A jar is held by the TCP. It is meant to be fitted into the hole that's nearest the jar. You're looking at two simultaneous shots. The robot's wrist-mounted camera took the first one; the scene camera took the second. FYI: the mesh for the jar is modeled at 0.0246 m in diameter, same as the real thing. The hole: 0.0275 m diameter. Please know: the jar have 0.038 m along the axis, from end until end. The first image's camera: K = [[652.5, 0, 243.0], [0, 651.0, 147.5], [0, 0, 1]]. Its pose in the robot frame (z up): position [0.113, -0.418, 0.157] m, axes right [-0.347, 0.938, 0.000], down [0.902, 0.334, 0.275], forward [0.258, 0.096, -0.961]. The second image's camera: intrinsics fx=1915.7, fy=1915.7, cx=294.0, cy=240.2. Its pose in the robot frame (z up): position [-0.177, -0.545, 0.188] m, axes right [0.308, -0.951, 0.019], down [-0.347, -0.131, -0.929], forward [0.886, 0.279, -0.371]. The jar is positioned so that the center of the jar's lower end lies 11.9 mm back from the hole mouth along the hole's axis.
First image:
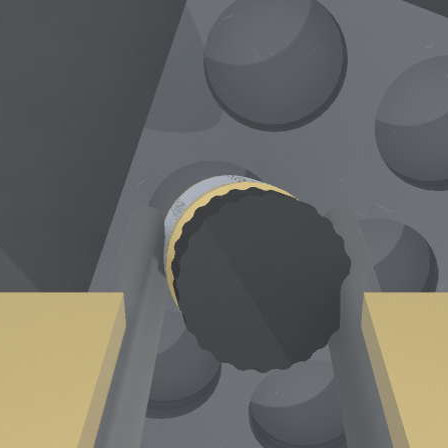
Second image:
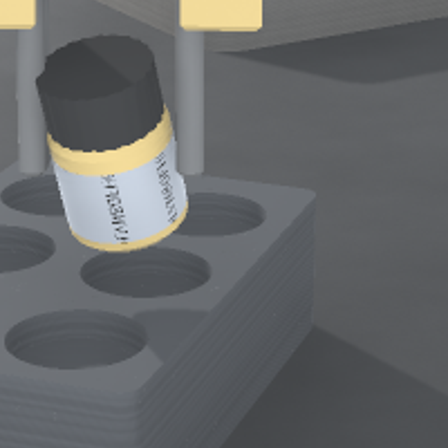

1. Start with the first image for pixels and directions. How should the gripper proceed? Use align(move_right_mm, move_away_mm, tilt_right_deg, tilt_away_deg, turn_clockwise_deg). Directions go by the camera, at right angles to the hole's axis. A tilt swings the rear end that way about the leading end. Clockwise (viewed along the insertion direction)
align(-2.9, 2.1, -8, 16, 0)
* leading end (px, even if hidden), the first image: (226, 240)
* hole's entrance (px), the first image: (213, 224)
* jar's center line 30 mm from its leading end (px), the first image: (255, 271)
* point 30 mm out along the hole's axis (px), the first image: (204, 296)
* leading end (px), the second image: (130, 221)
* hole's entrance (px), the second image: (146, 271)
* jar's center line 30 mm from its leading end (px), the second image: (101, 99)
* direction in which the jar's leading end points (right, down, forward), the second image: [0.13, 0.79, 0.60]
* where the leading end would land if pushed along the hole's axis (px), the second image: (131, 274)
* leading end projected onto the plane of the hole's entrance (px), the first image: (227, 216)
